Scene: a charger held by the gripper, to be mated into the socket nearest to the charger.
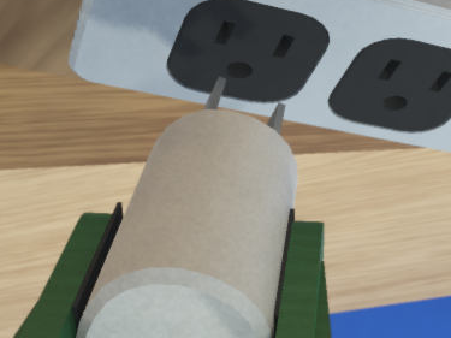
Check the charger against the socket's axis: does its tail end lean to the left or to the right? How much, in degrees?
Left, 7°
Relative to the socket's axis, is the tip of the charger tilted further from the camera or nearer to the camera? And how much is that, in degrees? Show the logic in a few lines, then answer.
If it were straight, the charger would be seen about 56° from end-on
It's seen about 35° from end-on
Its tail end leans 56 - 35 = 21° nearer to the camera, so its tip points further from the camera
So: Further, 21°
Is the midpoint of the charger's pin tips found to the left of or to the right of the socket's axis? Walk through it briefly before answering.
Tip at [236, 121], socket at [247, 54]
Gap along the axis ≈ 15.3 mm
Pushed straight in, it lands at [240, 60]
Its miss has a component of 6.3 px to the left
Scale that way ≈ 4.76 px/mm
Offset = 6.3 / 4.76 = 1.3 mm
So: Left
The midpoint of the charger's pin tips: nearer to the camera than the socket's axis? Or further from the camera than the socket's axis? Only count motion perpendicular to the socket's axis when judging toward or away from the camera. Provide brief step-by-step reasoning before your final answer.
Tip at [236, 121], socket at [247, 54]
Gap along the axis ≈ 15.3 mm
Pushed straight in, it lands at [240, 60]
Its miss has a component of 6.0 px further from the camera
Scale that way ≈ 2.91 px/mm
Offset = 6.0 / 2.91 = 2.1 mm
So: Further
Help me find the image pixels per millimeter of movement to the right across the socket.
4.8
